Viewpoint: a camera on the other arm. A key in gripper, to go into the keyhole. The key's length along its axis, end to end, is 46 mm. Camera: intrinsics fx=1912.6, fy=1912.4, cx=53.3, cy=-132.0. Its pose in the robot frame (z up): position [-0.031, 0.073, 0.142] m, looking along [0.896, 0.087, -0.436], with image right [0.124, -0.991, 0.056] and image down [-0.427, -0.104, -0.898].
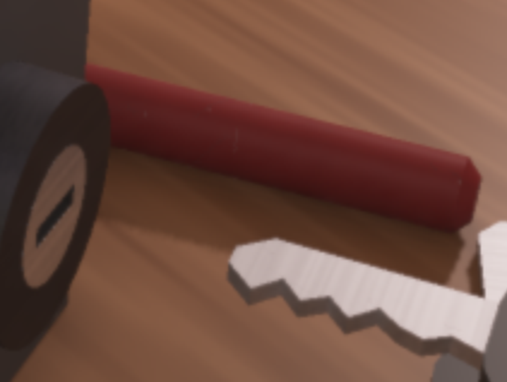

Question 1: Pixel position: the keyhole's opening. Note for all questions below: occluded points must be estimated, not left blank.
(54, 216)
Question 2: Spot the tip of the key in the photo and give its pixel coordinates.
(231, 263)
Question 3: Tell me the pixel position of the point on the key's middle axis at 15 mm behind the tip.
(389, 309)
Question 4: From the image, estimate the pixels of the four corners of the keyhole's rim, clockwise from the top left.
(74, 182), (72, 203), (35, 250), (36, 229)
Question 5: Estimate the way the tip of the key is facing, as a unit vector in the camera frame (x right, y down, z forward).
[-0.92, -0.22, 0.32]
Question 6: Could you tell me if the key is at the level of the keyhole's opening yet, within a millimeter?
No
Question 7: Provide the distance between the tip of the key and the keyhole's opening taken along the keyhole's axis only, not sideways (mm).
18.1
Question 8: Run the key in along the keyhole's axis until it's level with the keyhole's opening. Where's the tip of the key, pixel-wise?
(56, 206)
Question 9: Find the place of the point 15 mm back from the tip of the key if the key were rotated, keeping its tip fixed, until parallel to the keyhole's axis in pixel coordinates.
(387, 313)
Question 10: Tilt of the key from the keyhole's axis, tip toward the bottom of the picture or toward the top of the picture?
Down
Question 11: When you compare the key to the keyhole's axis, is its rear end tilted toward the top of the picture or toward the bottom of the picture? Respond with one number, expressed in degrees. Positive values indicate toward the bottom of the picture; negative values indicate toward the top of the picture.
-1.6
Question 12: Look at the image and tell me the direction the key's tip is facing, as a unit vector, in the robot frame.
[0.26, 0.97, 0.00]
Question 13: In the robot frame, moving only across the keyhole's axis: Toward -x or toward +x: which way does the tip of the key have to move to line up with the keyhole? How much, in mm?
0.2 mm -x
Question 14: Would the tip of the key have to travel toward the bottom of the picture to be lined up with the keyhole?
Yes
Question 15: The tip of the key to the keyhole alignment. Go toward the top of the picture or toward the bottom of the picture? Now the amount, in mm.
0.9 mm down
